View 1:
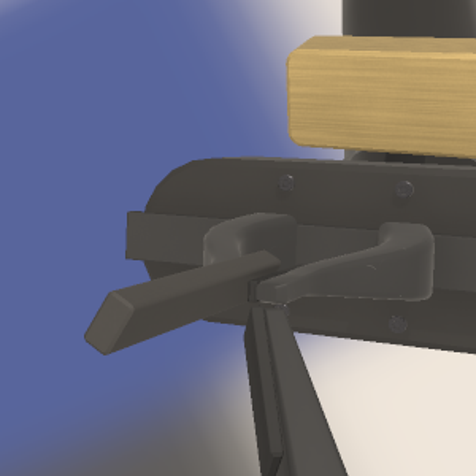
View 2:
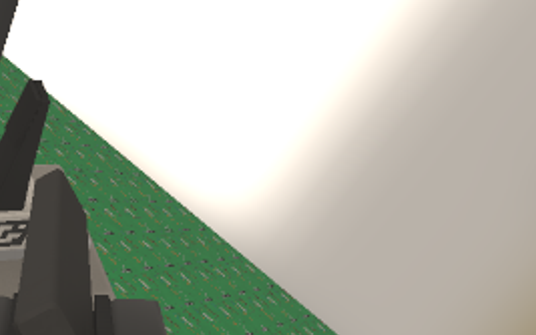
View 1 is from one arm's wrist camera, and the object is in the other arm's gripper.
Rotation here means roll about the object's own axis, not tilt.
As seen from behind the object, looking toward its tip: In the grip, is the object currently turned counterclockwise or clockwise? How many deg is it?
Counterclockwise, 29°

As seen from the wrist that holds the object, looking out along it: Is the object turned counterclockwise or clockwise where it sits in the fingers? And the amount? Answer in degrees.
Counterclockwise, 29°
